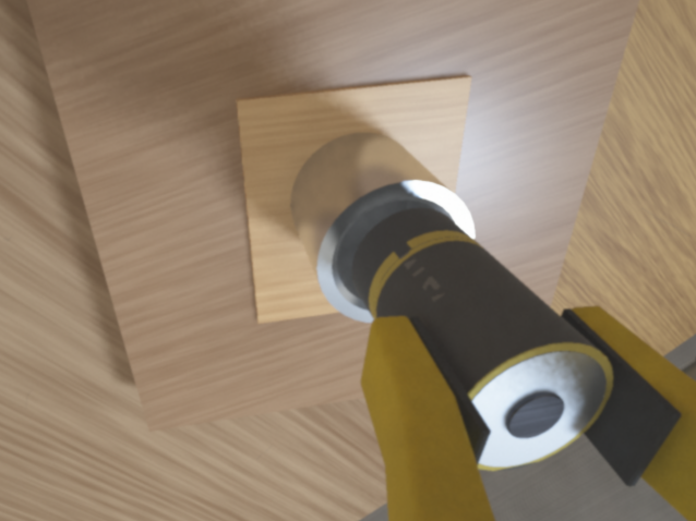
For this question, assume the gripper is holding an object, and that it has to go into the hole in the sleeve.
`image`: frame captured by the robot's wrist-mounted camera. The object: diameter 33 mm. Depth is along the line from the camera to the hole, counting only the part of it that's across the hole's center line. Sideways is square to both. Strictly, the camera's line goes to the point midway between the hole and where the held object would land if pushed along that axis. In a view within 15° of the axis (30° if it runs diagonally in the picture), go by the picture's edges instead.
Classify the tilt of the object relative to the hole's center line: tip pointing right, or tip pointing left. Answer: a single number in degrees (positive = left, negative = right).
2.5
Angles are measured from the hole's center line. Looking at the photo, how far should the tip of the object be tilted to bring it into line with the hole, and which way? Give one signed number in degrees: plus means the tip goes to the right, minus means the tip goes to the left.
2.5°
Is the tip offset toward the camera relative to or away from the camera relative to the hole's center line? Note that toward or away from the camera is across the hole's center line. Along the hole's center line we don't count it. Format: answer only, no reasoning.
toward
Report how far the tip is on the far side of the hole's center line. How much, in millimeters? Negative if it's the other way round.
-2.1
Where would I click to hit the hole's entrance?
(396, 258)
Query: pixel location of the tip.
(407, 261)
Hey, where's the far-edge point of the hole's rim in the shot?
(422, 294)
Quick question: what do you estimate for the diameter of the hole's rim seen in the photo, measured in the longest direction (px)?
122 px
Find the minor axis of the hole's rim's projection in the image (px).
95 px
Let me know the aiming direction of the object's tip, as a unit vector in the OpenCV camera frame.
[-0.19, -0.54, 0.82]
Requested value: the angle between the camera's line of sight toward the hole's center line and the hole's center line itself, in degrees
36.6°
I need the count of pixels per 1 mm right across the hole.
3.5
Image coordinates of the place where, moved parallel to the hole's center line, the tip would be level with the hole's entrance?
(398, 249)
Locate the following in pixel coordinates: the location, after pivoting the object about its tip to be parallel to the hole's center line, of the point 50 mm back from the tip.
(491, 380)
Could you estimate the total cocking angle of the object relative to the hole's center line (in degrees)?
2.6°
